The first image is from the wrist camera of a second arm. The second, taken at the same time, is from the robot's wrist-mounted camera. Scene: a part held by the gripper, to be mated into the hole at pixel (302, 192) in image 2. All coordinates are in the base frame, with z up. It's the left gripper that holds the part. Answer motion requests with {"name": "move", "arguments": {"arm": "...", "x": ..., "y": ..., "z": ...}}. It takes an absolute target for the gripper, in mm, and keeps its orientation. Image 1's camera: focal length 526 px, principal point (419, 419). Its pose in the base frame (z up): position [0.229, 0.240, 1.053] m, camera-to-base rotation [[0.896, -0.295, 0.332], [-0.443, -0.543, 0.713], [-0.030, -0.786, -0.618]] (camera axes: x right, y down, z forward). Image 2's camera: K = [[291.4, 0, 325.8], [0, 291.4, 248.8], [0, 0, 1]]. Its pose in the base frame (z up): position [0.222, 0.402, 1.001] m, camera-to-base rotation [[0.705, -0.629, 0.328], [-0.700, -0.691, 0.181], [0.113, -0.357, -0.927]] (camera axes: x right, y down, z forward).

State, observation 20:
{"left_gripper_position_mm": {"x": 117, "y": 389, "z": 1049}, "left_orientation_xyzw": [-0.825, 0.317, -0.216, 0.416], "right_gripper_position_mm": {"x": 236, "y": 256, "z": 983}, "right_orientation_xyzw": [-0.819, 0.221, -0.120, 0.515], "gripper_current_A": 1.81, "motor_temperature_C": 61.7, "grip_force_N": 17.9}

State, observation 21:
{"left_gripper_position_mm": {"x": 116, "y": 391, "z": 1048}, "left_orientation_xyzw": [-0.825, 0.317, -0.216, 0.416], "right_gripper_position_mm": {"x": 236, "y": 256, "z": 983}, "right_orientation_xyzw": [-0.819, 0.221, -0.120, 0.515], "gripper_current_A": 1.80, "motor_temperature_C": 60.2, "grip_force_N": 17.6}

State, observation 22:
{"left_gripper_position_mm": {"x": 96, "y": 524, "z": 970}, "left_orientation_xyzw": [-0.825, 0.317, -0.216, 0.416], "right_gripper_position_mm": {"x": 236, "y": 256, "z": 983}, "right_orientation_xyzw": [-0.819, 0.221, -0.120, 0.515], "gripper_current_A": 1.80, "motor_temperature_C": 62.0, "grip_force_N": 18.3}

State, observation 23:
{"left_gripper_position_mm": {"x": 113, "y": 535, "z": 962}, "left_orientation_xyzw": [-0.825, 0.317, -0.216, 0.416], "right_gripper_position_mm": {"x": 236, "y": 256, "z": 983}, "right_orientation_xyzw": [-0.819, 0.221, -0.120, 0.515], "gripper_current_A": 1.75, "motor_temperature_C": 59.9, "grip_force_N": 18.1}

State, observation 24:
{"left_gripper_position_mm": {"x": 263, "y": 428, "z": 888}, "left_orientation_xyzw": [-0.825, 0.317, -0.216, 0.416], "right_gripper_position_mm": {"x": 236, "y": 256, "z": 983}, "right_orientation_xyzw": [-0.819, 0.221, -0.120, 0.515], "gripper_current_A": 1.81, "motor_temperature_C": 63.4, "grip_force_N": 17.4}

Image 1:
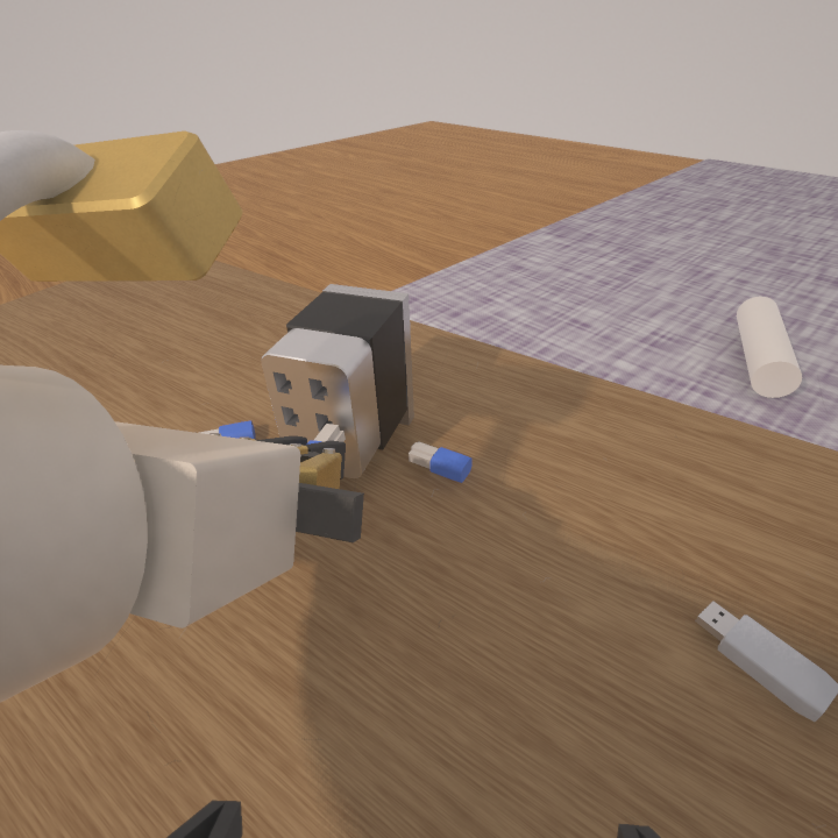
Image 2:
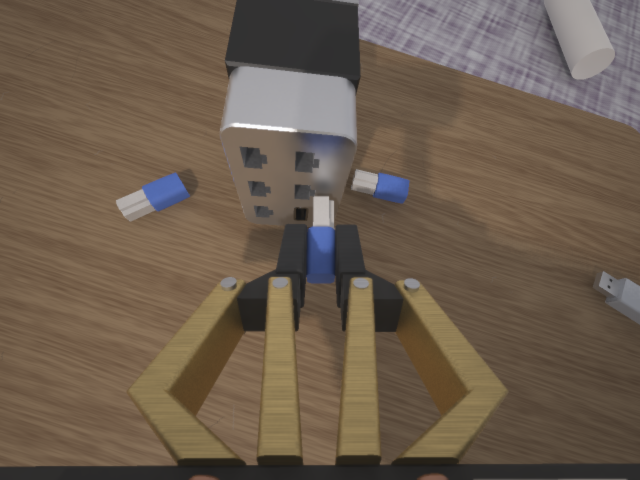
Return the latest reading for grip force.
17.4 N
